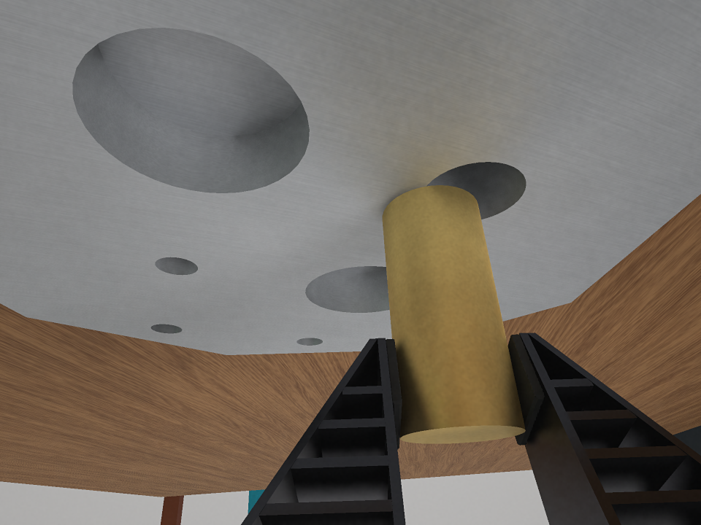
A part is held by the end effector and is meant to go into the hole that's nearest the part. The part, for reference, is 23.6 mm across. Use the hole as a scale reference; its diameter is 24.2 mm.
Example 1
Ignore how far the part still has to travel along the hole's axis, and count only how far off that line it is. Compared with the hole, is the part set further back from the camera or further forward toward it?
Further back
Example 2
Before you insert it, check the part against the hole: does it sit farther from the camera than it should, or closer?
Farther
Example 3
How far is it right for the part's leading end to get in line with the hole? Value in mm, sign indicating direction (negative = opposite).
10.6
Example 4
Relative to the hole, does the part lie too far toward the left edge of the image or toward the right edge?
It lies too far toward the left edge.
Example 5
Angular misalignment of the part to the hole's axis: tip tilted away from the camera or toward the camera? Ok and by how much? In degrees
away, 2°
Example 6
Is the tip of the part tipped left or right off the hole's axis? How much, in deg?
left, 1°
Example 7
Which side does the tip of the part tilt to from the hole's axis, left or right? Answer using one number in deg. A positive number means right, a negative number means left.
-1
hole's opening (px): (472, 195)
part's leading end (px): (429, 215)
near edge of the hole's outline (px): (469, 163)
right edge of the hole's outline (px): (526, 185)
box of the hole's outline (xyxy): [420, 162, 526, 222]
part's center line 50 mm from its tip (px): (460, 426)
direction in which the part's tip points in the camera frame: [-0.03, -0.88, 0.48]
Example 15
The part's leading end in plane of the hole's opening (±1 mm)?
yes
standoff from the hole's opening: 0.6 mm
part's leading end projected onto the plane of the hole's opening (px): (429, 213)
